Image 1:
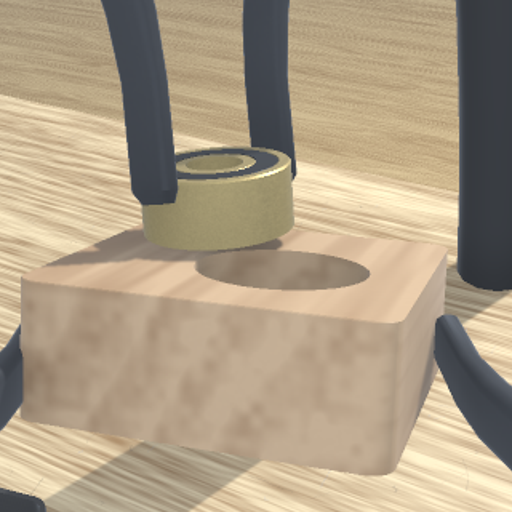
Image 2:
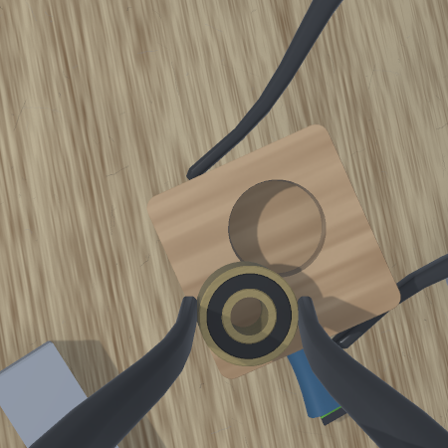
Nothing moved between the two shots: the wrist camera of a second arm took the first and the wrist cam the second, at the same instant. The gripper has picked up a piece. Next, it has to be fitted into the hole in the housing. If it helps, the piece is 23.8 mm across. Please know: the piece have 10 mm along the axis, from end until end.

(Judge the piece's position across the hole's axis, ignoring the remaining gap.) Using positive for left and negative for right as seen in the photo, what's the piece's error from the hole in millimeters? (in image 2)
+8 mm
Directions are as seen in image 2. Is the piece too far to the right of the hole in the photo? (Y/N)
N
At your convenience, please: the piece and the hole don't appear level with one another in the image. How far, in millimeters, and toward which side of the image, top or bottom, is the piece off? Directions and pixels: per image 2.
Toward the bottom, 20 mm
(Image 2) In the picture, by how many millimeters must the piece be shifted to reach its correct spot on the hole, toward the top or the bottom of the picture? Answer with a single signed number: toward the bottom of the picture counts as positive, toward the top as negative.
-20 mm
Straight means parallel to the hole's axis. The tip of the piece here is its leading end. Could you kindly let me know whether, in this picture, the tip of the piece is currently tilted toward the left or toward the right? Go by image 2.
The tip is tilted toward the left.
